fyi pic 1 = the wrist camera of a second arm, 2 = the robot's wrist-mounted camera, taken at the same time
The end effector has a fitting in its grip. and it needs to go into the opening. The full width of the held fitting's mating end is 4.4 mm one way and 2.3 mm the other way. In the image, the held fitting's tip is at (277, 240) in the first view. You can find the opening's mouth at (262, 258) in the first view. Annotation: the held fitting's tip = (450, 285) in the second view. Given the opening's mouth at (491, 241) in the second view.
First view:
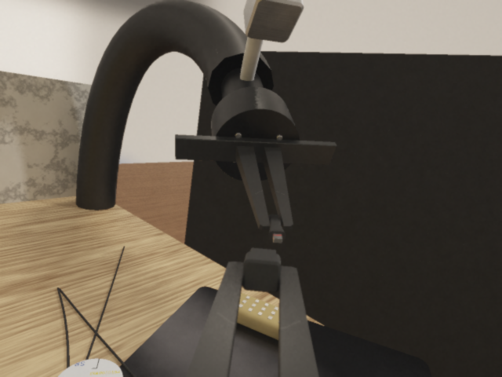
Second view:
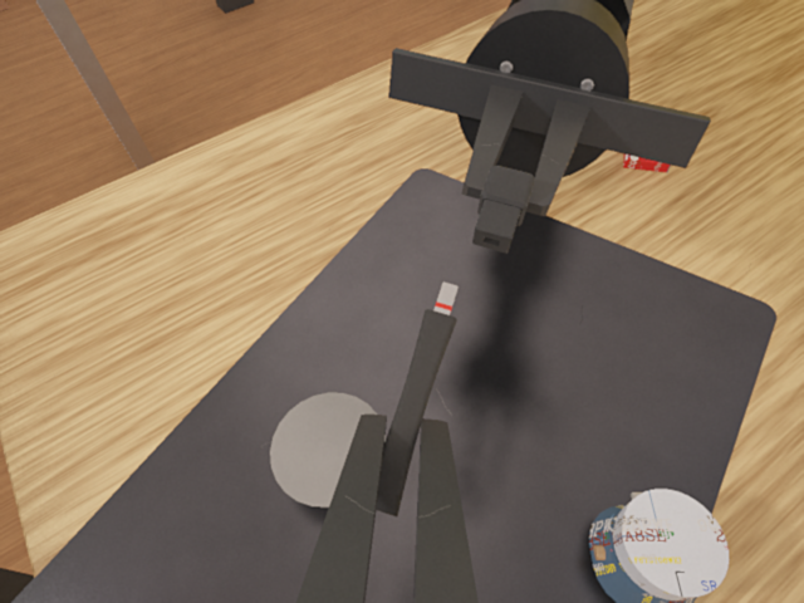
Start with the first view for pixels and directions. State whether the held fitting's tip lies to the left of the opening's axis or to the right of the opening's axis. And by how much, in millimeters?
7.3 mm right
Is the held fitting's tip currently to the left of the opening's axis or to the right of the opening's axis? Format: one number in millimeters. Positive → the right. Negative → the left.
7.3
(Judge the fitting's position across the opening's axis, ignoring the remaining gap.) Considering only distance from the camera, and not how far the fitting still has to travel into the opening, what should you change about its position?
Move it farther from the camera
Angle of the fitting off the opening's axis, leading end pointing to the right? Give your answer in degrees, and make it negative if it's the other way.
1
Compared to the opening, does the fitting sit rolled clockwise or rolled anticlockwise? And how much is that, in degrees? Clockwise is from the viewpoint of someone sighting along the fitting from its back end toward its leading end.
2° clockwise
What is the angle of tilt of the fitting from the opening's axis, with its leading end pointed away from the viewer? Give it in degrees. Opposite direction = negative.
1
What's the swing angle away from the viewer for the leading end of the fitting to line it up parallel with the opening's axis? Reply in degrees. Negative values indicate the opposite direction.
-1
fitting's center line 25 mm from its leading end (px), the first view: (276, 229)
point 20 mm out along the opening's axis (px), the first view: (263, 247)
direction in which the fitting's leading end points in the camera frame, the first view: [-0.05, 0.10, -0.99]
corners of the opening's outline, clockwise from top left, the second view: (483, 236), (500, 241), (498, 246), (482, 241)
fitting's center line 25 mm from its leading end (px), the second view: (424, 366)
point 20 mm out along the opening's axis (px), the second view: (473, 298)
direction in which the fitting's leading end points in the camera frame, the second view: [0.31, -0.86, 0.41]
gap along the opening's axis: 20.3 mm
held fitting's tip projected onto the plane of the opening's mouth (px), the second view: (470, 227)
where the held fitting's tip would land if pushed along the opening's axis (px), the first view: (279, 251)
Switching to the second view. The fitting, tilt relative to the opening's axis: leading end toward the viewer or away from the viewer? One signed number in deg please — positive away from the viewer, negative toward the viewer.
1
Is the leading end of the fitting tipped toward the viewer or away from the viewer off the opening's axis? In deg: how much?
1° away
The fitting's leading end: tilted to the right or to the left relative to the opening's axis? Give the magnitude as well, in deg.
1° left
